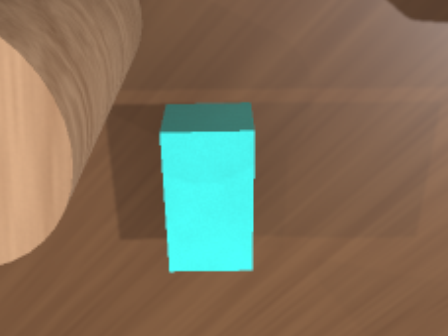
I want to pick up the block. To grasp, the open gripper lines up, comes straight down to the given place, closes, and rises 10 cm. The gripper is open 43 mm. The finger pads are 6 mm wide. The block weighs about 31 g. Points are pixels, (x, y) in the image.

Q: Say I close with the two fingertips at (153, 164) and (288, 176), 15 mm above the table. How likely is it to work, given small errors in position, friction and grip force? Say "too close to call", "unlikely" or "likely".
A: likely
